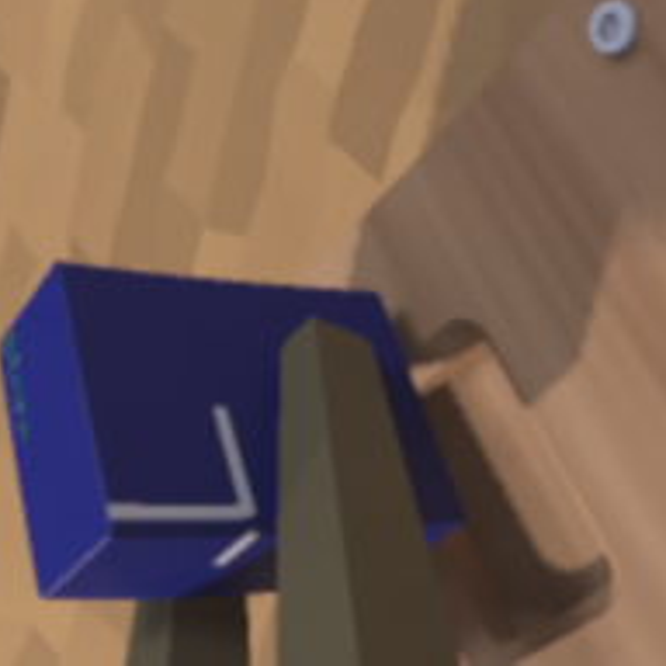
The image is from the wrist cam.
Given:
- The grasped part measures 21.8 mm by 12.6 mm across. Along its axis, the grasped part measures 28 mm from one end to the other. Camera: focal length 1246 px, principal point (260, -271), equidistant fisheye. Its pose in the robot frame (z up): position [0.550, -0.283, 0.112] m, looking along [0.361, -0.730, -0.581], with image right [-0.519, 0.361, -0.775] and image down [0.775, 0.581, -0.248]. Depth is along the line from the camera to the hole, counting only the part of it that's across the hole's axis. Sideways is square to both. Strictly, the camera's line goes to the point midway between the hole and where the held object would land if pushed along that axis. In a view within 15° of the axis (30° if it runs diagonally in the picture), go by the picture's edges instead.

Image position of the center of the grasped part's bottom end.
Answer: (378, 437)
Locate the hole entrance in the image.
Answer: (474, 499)
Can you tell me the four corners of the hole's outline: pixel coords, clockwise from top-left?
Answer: (364, 420), (465, 335), (603, 584), (481, 656)
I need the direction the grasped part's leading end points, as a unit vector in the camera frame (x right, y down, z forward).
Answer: [0.85, 0.29, 0.44]
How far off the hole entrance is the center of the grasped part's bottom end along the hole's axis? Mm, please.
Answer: 4 mm
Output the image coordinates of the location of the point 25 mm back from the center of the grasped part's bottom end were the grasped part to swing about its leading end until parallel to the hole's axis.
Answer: (110, 473)
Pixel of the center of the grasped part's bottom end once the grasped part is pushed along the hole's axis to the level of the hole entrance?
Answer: (416, 430)
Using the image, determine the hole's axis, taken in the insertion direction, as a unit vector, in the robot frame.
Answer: [0.00, 0.00, -1.00]
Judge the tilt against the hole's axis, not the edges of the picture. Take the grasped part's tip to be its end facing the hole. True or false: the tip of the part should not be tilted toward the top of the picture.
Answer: False
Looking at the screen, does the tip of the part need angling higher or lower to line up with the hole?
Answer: Higher
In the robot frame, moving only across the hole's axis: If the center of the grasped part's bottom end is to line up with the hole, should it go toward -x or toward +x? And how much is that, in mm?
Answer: -x, 2 mm
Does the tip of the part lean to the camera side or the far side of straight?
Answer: It leans to the camera side, by 6°.
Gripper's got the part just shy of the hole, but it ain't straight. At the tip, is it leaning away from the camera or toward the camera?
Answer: Toward
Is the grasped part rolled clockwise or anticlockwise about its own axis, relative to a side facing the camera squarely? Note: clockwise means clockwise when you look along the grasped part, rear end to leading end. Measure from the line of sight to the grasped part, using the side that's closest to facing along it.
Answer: Anticlockwise
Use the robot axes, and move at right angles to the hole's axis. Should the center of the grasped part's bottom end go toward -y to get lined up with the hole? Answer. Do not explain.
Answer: No
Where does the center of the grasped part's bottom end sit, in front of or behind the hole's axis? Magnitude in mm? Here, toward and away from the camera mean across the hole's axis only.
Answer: Behind, 5 mm
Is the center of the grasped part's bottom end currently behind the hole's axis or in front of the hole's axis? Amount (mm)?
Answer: Behind, 5 mm
